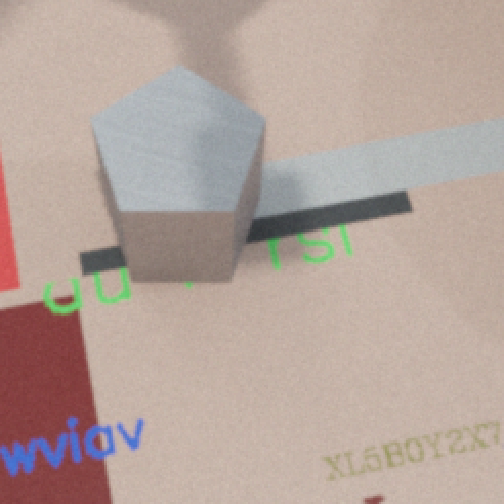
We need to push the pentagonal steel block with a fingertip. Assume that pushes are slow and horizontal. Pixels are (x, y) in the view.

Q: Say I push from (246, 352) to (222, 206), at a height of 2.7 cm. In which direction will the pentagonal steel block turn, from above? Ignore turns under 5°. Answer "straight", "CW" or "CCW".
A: CCW
